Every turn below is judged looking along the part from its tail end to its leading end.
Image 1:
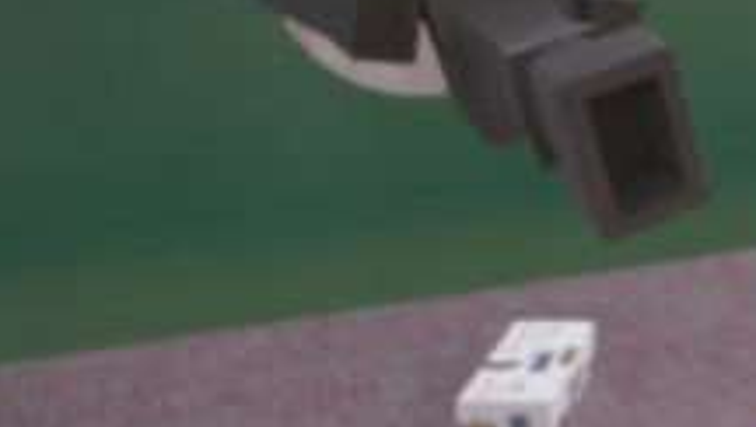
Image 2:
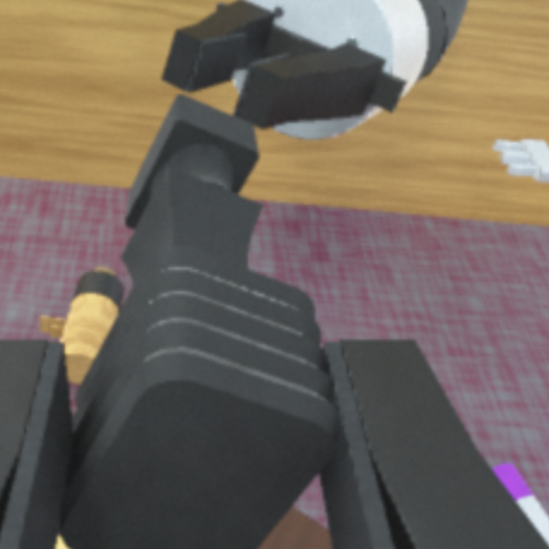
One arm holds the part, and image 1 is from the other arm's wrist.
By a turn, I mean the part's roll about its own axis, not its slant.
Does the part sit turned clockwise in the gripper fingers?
yes

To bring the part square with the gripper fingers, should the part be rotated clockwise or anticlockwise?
anticlockwise
